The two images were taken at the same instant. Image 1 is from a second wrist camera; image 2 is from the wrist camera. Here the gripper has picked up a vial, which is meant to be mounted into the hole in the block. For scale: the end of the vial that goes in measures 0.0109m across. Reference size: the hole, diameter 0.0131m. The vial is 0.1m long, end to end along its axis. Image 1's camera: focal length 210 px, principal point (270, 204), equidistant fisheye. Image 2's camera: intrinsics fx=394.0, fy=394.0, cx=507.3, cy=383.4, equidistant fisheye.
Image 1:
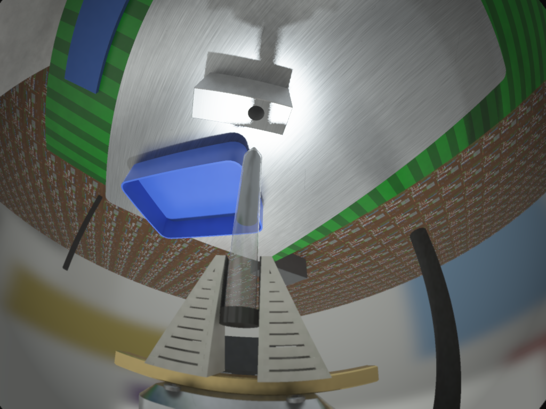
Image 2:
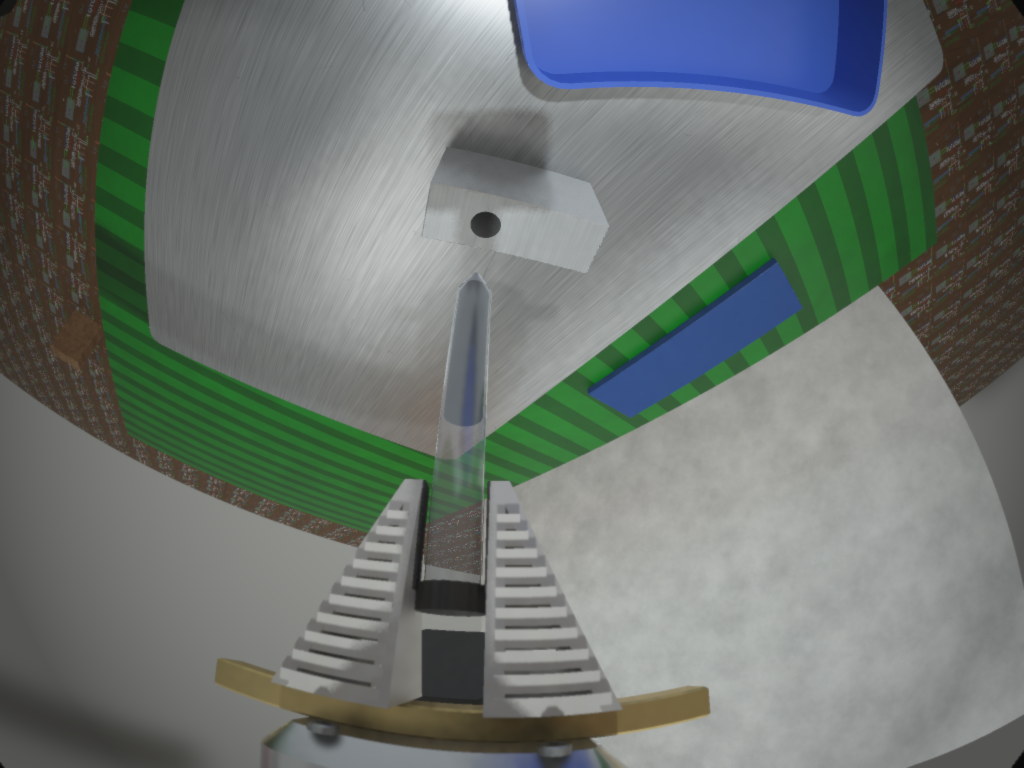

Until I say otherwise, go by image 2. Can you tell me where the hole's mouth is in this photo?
(485, 225)

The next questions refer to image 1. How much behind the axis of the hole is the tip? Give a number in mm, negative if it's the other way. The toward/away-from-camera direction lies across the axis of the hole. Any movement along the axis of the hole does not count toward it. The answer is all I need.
+4

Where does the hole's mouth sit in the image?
(256, 113)

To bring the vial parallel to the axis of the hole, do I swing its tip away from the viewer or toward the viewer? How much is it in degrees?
0 degrees

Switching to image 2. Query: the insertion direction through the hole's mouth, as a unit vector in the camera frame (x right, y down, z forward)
[0.00, -0.78, 0.62]

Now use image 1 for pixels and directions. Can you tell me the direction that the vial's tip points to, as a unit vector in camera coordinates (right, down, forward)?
[0.00, -0.75, 0.66]

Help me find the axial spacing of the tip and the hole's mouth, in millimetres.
44

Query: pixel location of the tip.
(254, 148)

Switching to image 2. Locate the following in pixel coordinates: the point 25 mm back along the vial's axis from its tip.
(470, 327)

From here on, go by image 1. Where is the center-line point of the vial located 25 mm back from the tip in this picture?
(251, 174)

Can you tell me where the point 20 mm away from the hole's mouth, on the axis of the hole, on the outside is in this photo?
(254, 124)

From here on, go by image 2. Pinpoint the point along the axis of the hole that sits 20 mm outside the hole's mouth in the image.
(483, 249)

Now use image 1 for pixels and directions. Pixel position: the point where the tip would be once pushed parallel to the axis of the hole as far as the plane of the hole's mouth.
(257, 118)

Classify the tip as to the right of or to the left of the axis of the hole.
right

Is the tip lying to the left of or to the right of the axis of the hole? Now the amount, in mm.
2 mm right

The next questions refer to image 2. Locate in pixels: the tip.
(476, 275)

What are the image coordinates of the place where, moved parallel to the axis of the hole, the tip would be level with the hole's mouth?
(482, 215)
